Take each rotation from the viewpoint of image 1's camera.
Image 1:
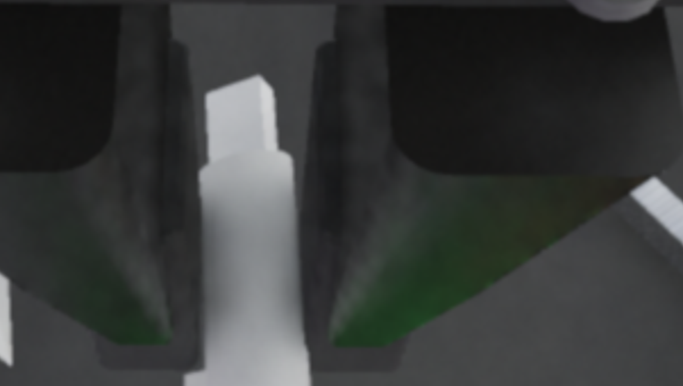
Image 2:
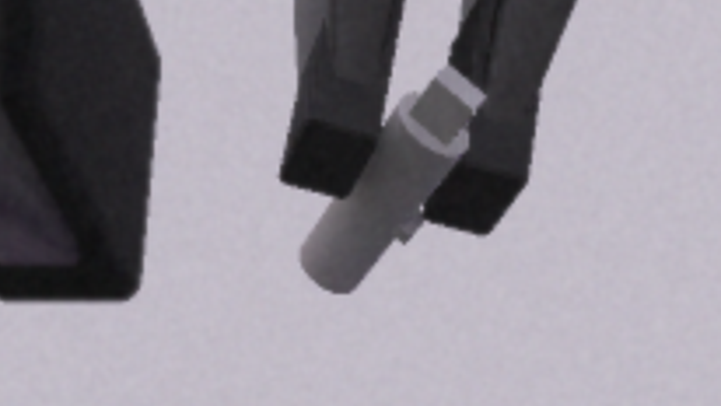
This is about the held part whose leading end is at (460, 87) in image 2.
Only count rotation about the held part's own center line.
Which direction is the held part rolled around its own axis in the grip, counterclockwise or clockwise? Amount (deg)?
Counterclockwise, 27°
